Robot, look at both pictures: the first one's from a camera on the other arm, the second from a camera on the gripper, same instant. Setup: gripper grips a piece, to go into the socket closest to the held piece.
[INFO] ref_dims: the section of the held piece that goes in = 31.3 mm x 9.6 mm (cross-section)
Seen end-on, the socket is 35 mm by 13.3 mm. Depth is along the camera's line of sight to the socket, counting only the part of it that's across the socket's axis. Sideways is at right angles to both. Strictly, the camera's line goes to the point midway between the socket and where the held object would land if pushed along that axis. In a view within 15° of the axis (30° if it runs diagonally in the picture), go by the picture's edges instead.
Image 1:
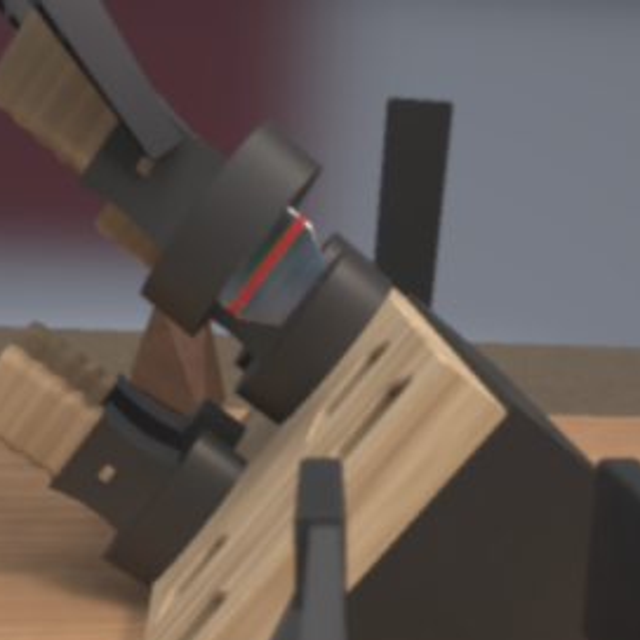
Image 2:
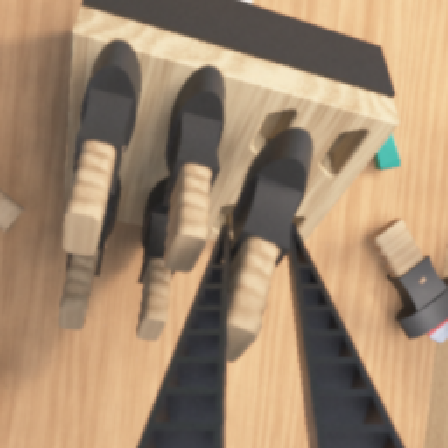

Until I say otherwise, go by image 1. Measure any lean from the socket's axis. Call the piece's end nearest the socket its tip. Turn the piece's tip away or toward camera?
away

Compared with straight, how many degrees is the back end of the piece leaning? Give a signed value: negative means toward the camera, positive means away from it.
+14°

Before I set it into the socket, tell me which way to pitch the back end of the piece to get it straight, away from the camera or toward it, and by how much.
Toward the camera by 14°

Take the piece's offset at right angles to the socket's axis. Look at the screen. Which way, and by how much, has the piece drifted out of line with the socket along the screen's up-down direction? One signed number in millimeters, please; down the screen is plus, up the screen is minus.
-12.4 mm

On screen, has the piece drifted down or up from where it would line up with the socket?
Up
